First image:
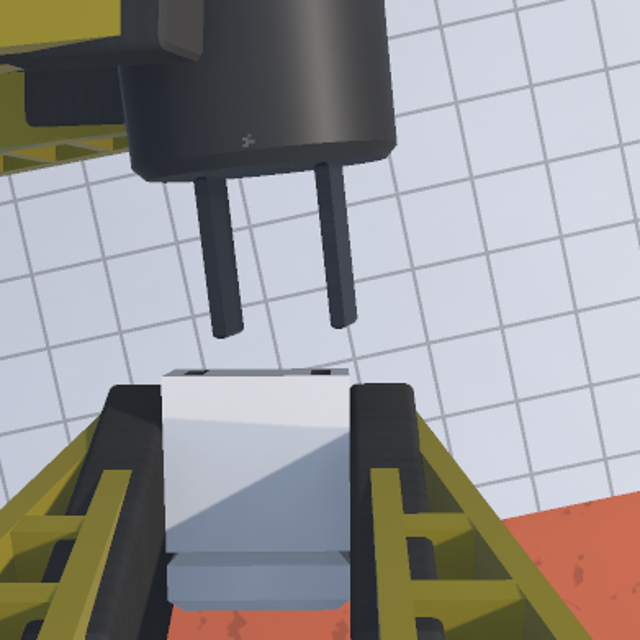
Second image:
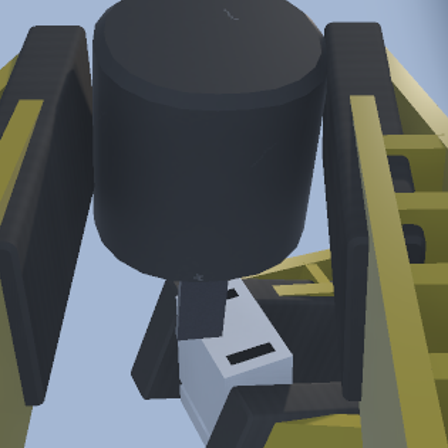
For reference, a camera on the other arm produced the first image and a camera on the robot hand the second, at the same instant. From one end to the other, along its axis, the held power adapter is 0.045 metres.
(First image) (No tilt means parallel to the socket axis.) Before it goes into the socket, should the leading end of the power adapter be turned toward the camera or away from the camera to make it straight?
toward

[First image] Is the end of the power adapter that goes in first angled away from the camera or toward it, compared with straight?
away

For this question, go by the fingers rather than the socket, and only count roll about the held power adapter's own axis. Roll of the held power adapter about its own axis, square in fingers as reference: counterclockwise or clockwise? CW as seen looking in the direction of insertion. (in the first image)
Counterclockwise

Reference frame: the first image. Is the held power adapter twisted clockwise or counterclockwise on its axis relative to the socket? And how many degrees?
Clockwise, 13°

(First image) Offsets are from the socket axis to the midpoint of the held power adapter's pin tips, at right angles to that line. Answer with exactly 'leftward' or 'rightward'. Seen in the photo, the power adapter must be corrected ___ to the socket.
leftward

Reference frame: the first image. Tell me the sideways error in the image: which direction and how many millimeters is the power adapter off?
Right, 2.9 mm

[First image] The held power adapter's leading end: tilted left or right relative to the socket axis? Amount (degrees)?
Right, 6°

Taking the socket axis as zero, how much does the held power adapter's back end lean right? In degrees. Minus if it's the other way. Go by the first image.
-6

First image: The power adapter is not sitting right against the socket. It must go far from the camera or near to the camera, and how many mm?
Near to the camera, by 5.0 mm.

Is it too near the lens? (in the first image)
No
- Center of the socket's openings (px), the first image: (258, 372)
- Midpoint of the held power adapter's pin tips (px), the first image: (286, 331)
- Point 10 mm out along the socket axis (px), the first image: (256, 272)
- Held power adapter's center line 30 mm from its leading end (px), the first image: (252, 31)
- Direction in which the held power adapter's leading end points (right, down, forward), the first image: [0.10, 0.97, 0.22]
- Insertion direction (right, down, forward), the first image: [0.00, 0.99, 0.17]
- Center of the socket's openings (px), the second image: (232, 325)
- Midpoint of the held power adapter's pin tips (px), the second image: (191, 303)
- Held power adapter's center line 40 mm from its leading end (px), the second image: (210, 71)
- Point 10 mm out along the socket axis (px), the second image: (232, 272)
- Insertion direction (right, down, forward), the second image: [-0.02, 0.82, 0.57]
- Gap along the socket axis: 4.0 mm
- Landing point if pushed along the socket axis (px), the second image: (192, 323)
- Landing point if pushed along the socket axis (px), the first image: (286, 368)
